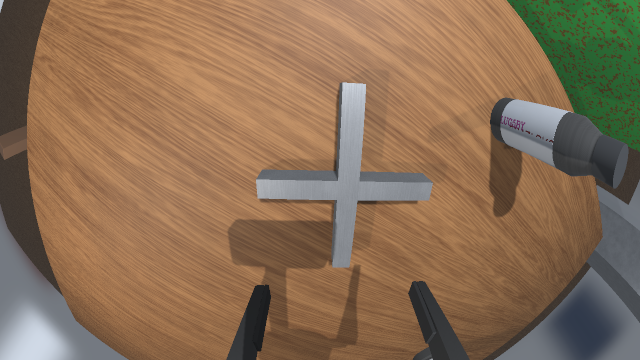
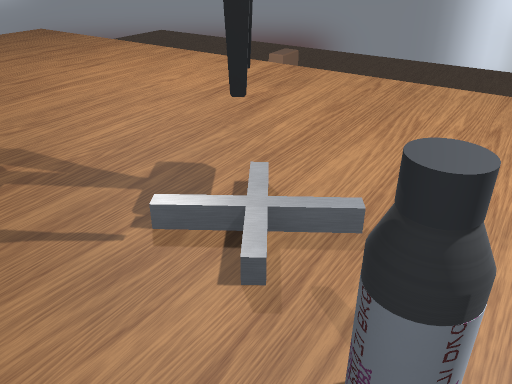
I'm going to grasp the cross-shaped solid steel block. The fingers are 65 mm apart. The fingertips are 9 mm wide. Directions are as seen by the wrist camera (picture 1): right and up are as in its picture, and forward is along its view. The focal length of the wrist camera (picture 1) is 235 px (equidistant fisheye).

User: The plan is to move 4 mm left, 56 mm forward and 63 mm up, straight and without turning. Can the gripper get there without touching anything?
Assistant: Yes.
